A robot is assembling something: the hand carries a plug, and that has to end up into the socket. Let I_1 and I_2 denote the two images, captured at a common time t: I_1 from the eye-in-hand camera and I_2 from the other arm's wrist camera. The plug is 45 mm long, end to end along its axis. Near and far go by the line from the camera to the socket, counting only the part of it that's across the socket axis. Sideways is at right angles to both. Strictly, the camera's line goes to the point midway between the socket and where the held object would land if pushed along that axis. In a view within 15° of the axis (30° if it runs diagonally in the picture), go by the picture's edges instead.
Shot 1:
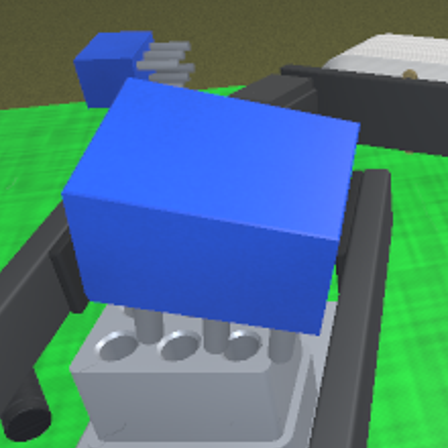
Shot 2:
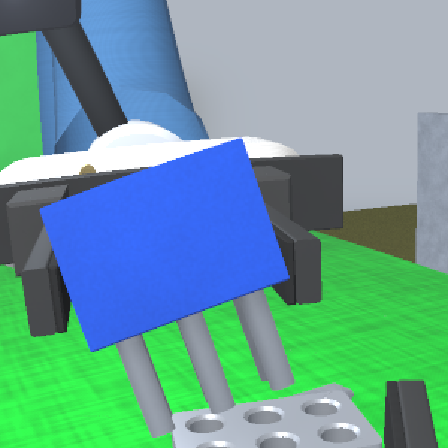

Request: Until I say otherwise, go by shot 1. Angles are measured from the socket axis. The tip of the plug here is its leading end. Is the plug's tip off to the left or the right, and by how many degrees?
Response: The left, 6°
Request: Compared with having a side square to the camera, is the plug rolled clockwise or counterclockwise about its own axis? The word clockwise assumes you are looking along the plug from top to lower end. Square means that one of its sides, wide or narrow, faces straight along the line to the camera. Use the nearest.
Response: clockwise
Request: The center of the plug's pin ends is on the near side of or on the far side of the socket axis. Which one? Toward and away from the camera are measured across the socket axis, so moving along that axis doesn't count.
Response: near side
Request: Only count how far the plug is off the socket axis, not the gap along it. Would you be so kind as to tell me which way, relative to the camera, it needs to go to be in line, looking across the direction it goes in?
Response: Away from the camera
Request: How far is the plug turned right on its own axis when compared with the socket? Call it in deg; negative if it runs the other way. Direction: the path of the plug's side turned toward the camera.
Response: 0
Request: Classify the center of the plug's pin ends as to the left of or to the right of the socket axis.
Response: right
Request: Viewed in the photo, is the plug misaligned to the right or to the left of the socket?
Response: Right
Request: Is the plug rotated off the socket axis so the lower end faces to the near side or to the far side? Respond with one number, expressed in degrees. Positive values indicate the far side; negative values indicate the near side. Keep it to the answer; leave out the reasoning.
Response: 19
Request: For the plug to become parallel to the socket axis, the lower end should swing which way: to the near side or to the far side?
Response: near side
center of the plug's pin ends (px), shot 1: (224, 316)
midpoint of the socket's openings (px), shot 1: (188, 323)
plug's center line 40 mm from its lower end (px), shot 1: (226, 177)
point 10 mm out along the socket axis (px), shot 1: (178, 286)
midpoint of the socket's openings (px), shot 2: (270, 427)
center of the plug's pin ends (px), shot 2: (220, 403)
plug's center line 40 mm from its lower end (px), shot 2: (149, 206)
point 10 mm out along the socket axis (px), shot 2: (268, 380)
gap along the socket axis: 5 mm
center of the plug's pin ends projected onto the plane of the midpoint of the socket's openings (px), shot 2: (222, 427)
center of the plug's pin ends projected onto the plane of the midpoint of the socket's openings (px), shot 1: (228, 335)
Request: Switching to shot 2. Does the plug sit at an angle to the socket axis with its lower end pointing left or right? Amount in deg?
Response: right, 16°
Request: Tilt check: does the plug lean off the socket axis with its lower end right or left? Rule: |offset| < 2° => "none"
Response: right
